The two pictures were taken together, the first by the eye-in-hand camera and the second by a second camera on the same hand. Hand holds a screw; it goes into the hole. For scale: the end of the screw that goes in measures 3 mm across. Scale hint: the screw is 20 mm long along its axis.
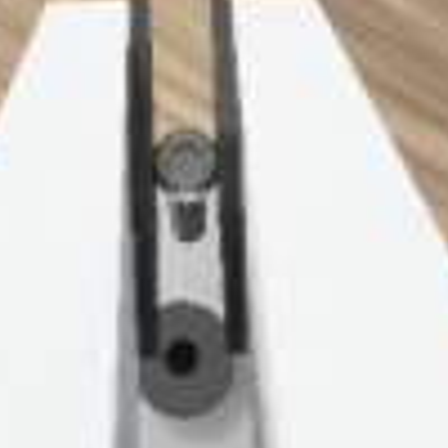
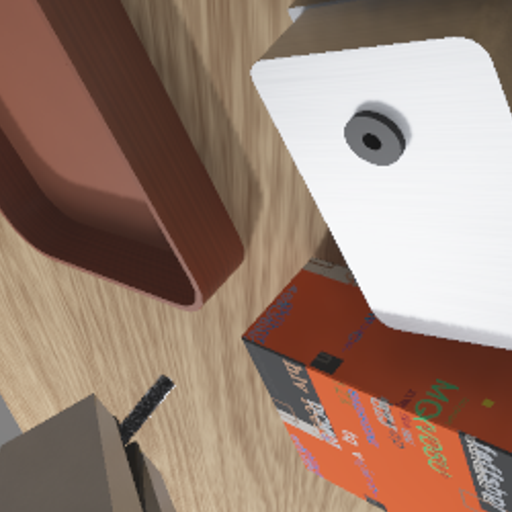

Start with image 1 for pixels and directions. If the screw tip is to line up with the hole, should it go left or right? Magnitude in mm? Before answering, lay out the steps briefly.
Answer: Leading end at [188, 225], hole at [182, 357]
Gap along the axis ≈ 61.2 mm
Pushed straight in, it lands at [193, 356]
Its miss has a component of 10.9 px right
Scale that way ≈ 9.25 px/mm
Offset = 10.9 / 9.25 = 1.2 mm
Final answer: Left, 1.2 mm

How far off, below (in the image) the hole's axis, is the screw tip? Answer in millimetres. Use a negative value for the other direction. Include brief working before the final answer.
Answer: Leading end at [188, 225], hole at [182, 357]
Gap along the axis ≈ 61.2 mm
Pushed straight in, it lands at [193, 356]
Its miss has a component of 0.9 px toward the top of the picture
Scale that way ≈ 9.99 px/mm
Offset = 0.9 / 9.99 = 0.1 mm
Final answer: -0.1
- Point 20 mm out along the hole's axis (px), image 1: [179, 322]
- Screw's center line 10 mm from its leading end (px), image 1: [187, 194]
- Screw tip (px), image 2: [167, 380]
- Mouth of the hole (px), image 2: [371, 141]
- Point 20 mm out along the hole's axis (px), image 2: [312, 214]
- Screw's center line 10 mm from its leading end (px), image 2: [129, 427]
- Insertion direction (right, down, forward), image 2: [0.63, -0.70, 0.34]
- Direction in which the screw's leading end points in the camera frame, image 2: [0.63, -0.70, 0.34]
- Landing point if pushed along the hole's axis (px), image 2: [368, 136]

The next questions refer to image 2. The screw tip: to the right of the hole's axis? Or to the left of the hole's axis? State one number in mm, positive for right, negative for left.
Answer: -1.0

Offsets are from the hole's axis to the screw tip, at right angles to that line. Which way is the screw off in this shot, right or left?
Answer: It's off to the left.
